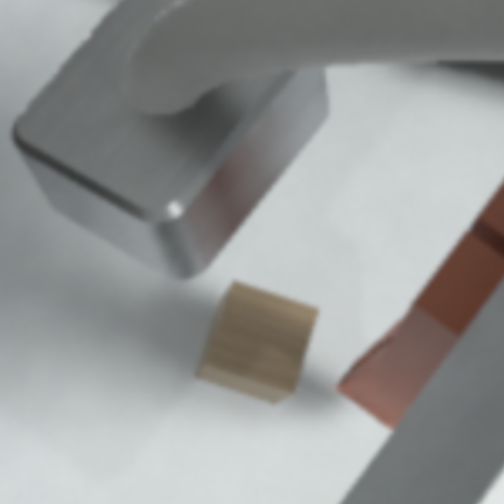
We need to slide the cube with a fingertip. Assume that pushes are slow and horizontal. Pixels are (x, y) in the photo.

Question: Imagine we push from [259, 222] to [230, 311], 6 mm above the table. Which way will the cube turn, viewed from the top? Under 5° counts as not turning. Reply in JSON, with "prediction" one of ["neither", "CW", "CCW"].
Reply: {"prediction": "CCW"}

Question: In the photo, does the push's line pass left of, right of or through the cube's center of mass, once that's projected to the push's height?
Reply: Left of it

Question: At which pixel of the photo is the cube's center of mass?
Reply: [254, 344]

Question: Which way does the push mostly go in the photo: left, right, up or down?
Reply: down
